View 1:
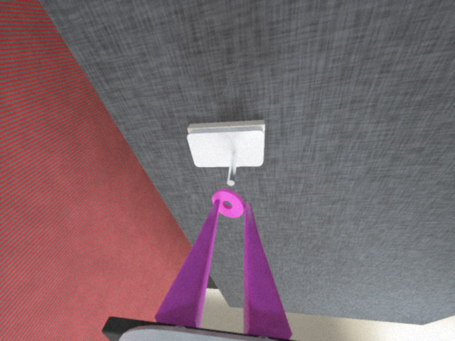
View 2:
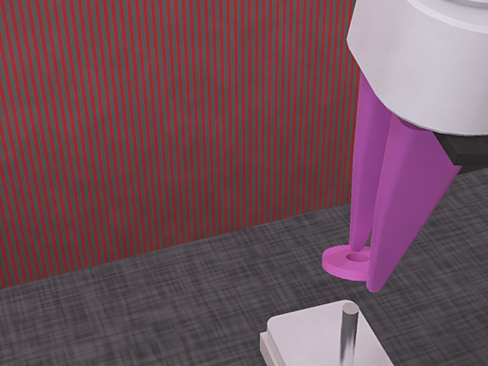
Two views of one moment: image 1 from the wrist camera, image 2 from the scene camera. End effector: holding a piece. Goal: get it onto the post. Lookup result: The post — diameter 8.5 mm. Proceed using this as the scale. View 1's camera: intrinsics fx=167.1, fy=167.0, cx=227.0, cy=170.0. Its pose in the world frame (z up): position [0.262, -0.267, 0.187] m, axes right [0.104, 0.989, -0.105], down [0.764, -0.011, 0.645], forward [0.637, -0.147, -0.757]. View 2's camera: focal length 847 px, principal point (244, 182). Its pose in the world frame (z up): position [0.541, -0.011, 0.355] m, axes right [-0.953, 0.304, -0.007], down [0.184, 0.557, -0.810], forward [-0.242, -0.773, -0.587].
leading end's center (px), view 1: (229, 201)
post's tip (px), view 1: (230, 183)
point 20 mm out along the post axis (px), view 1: (229, 196)
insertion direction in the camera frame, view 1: [0.11, -0.65, 0.76]
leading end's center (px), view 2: (356, 267)
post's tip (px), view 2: (350, 308)
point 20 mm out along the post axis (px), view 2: (353, 278)
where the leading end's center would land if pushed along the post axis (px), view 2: (352, 309)
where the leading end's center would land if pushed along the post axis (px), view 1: (231, 182)
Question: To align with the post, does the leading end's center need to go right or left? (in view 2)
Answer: left
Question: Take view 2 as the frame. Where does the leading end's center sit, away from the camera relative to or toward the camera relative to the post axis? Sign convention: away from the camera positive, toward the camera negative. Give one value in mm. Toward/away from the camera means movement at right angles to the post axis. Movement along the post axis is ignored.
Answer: -0.5
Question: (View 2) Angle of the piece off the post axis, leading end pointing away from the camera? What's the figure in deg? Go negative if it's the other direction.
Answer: -18.8
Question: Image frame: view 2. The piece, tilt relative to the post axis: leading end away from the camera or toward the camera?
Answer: toward
